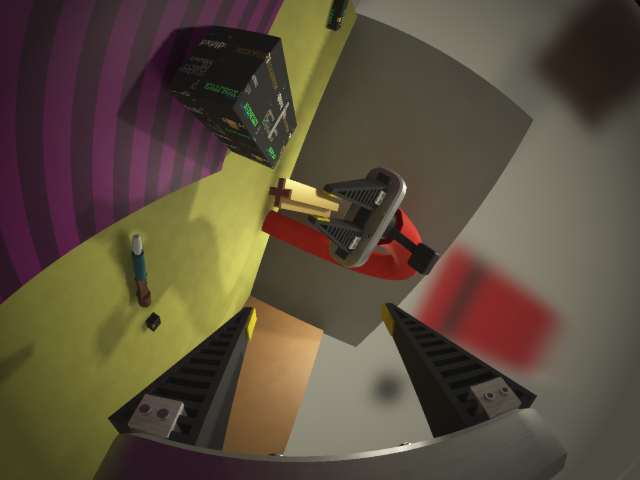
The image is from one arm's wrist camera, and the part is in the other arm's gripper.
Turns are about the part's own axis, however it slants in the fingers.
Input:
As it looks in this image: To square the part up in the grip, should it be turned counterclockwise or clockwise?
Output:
clockwise
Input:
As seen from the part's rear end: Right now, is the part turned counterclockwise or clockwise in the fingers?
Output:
clockwise
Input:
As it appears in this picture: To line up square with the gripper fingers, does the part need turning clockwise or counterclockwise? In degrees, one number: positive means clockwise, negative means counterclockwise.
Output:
19
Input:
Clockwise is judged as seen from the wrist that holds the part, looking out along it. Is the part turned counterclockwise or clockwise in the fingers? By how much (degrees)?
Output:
clockwise, 19 degrees
